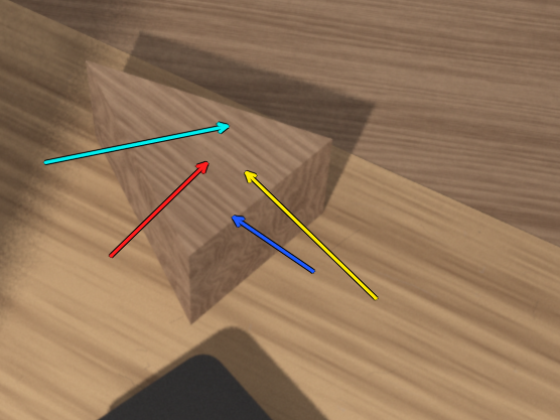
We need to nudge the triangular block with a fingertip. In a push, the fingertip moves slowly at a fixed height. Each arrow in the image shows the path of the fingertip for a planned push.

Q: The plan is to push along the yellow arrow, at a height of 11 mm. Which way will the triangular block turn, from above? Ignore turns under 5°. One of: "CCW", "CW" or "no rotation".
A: CCW
